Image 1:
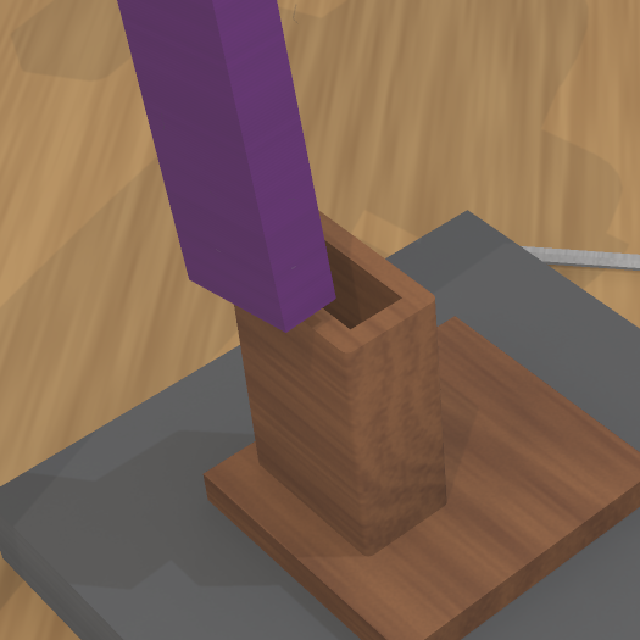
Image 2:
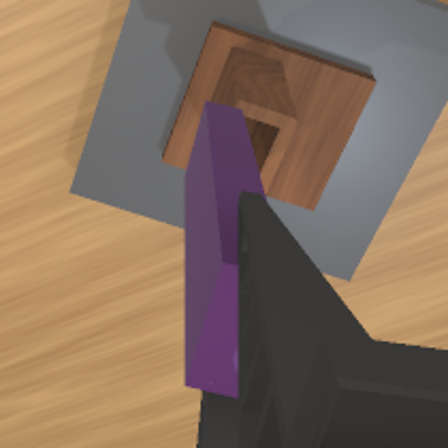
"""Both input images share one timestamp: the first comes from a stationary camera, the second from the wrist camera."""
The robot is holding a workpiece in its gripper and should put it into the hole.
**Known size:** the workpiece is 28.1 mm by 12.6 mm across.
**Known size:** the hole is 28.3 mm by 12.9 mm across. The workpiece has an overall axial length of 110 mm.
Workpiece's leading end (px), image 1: (261, 289)
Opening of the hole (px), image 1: (329, 277)
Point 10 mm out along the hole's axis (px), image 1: (325, 238)
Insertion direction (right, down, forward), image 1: [0.01, 0.73, 0.69]
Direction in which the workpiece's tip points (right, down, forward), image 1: [0.09, 0.78, 0.62]
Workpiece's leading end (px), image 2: (212, 143)
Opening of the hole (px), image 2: (247, 156)
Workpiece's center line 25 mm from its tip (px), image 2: (216, 170)
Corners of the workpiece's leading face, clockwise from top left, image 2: (205, 100), (241, 109), (219, 184), (184, 175)
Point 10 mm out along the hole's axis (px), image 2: (249, 170)
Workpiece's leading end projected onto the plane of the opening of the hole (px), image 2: (212, 138)
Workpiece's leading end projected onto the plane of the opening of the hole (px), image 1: (263, 304)
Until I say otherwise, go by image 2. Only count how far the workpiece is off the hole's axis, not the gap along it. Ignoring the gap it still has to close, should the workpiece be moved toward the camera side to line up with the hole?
No
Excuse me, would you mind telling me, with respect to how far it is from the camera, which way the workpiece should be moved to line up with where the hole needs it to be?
Farther from the camera
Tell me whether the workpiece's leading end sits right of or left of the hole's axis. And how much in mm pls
11.8 mm left
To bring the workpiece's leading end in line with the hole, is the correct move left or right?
Right
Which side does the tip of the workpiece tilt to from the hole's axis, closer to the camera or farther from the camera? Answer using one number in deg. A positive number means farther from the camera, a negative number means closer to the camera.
6
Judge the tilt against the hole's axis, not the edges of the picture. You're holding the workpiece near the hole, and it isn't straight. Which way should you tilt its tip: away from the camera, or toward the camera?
toward
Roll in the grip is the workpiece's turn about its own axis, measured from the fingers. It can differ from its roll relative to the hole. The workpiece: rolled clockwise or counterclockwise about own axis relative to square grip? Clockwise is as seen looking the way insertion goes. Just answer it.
Clockwise
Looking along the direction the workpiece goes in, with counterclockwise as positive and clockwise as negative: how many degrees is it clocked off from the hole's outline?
5°
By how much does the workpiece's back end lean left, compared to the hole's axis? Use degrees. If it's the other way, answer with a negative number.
-3
